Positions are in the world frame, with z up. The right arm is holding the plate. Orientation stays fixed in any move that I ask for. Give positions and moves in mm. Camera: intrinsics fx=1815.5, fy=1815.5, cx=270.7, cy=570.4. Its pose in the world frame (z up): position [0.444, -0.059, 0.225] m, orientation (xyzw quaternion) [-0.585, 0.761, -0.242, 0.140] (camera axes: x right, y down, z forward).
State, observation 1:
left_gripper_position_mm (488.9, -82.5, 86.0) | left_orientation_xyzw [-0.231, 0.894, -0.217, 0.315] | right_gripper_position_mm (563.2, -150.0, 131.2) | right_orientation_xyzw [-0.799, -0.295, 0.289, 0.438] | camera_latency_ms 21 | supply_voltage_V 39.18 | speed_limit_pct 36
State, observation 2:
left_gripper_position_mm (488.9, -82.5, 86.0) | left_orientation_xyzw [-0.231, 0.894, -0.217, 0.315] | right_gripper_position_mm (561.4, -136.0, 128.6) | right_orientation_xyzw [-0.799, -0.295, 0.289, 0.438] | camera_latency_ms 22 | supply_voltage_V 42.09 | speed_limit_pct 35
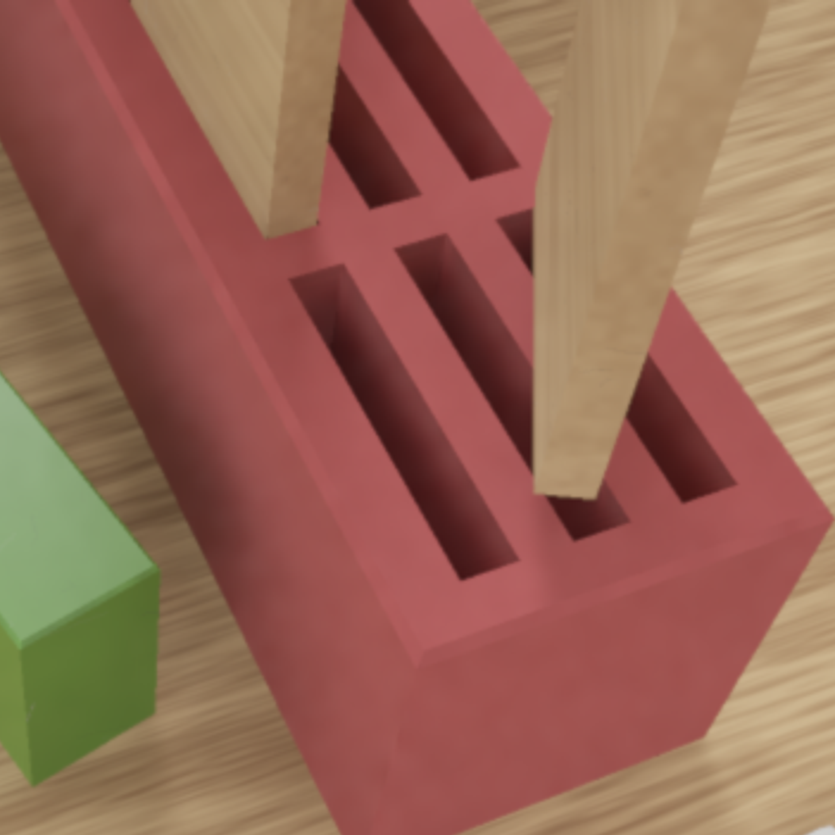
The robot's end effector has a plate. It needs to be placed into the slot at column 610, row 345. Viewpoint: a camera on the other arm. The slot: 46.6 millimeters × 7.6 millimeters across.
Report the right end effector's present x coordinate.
561.4
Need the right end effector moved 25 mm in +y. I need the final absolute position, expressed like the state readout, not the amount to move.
(561.4, -111.0, 128.6)
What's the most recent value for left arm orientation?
[-0.231, 0.894, -0.217, 0.315]
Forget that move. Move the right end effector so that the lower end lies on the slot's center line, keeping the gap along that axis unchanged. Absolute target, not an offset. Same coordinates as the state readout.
(562.5, -143.8, 128.6)
